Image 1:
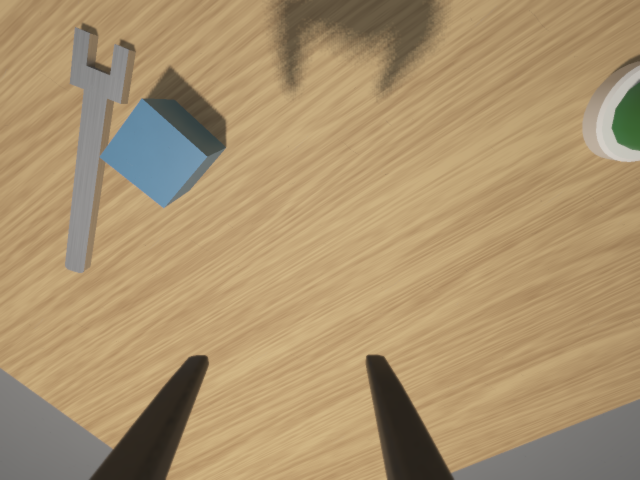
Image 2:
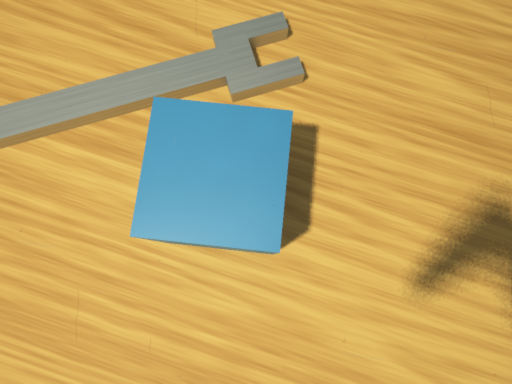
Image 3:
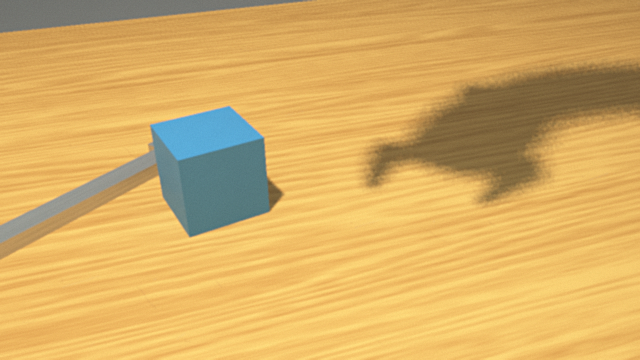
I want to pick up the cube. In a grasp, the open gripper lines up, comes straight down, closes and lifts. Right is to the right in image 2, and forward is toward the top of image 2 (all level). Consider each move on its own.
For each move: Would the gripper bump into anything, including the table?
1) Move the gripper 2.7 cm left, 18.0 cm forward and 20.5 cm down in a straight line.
Yes.
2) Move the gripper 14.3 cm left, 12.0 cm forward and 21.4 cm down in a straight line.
No.
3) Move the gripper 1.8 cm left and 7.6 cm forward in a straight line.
No.
